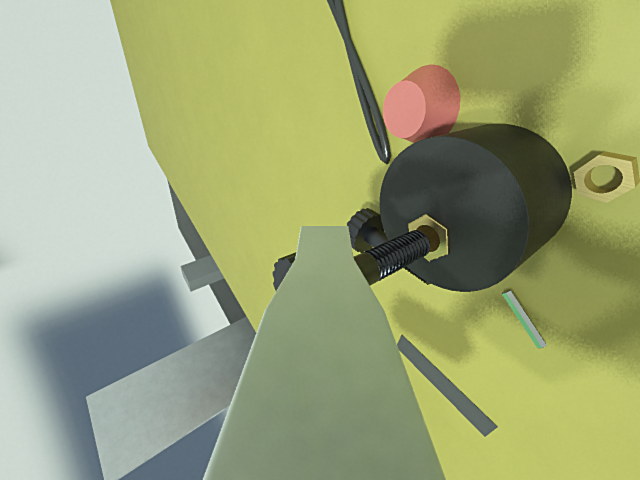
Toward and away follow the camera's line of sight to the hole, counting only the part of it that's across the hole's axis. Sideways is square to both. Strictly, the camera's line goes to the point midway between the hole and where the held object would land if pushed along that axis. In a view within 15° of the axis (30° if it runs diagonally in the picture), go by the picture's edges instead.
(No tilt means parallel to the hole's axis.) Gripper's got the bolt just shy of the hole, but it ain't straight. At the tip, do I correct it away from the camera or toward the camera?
Toward
